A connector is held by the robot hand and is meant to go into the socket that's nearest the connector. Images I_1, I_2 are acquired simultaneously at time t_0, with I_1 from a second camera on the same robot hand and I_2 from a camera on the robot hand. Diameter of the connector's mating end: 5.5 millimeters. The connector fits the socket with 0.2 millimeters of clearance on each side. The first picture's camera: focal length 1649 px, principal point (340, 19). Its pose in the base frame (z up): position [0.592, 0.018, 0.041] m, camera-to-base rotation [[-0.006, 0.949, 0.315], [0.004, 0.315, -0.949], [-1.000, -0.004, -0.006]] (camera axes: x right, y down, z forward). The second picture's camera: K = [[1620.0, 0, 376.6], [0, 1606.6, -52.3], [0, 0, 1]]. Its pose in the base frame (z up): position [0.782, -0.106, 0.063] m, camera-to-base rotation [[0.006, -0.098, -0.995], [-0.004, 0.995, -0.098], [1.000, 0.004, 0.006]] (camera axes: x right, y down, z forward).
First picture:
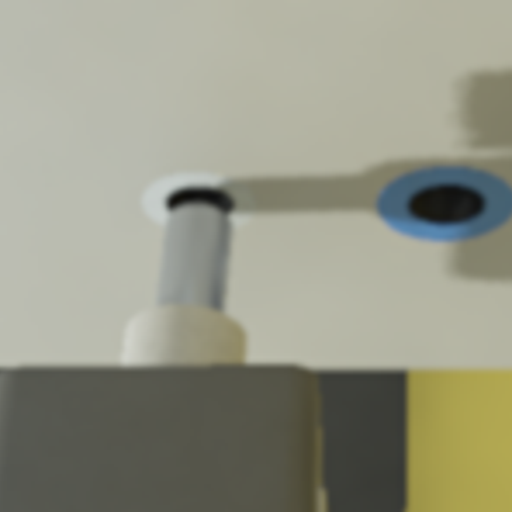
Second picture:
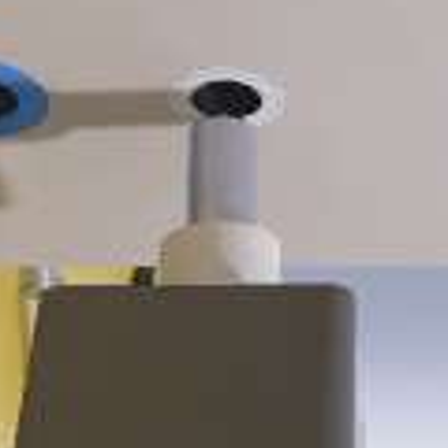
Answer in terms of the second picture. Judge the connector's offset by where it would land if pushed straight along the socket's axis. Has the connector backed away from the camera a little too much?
Yes
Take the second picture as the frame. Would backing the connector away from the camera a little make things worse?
Yes
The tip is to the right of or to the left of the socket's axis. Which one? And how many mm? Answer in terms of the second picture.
0 mm
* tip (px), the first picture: (200, 216)
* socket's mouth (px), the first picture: (199, 203)
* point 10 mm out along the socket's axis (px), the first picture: (192, 312)
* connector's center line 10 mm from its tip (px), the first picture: (188, 324)
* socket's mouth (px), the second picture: (226, 99)
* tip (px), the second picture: (223, 125)
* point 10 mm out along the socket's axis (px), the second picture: (219, 207)
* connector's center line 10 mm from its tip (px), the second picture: (220, 236)
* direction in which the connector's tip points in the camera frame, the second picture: [-0.04, -0.80, 0.59]
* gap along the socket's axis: 2 mm
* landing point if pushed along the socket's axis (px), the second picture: (224, 106)
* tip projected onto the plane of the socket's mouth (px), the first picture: (201, 197)
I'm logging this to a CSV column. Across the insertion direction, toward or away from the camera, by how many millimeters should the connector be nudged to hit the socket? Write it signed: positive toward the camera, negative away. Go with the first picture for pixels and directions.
-1
